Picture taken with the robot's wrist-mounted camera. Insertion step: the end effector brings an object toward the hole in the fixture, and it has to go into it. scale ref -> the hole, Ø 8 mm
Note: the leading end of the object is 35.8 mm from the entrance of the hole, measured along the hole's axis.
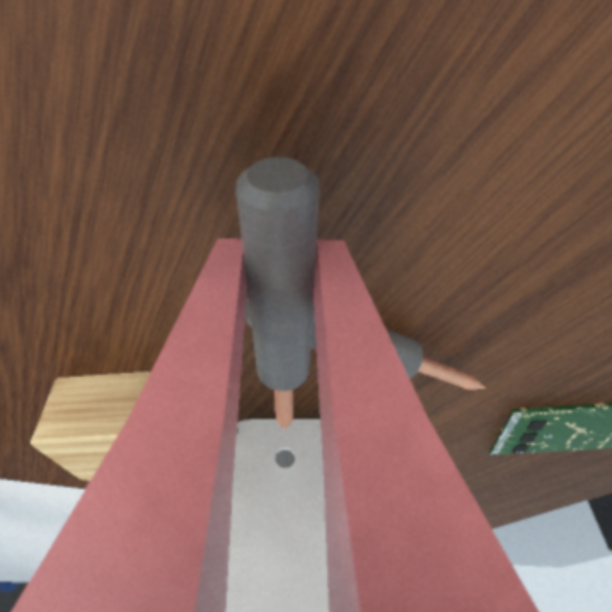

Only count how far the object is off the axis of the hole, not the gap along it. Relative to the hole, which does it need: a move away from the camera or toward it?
away
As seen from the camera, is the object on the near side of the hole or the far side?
near
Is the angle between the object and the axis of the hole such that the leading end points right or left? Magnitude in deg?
0°
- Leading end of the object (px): (284, 428)
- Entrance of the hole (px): (285, 457)
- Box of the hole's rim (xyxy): [274, 447, 295, 468]
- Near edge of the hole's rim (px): (285, 468)
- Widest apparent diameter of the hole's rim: 21 px
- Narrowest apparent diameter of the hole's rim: 20 px
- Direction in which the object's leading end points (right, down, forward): [0.01, 0.68, 0.73]
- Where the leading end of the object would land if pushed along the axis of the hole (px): (286, 466)
